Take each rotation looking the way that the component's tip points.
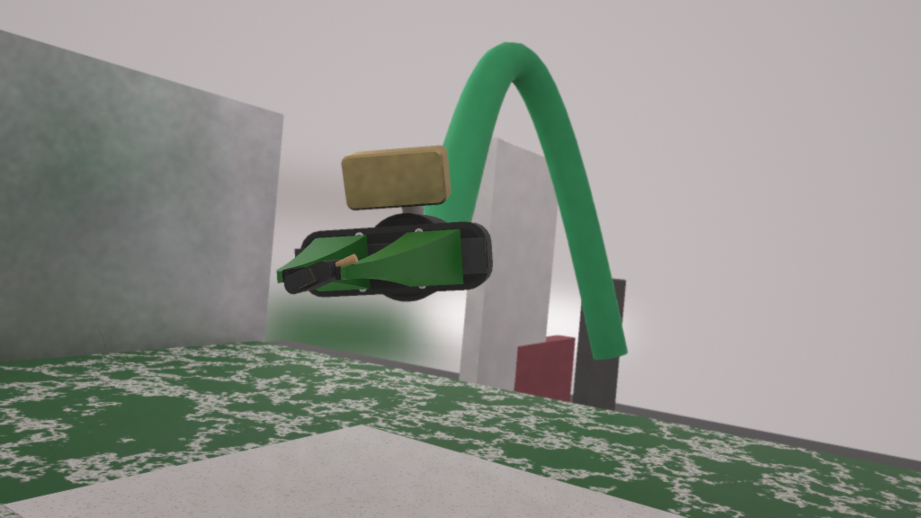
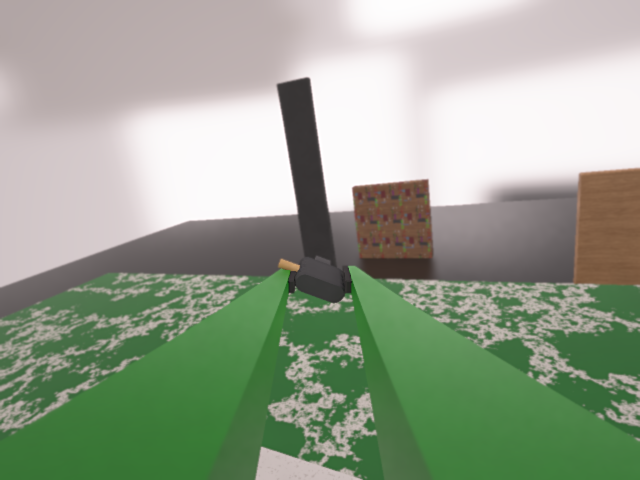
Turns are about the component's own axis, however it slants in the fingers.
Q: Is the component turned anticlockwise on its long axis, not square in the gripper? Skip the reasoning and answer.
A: No
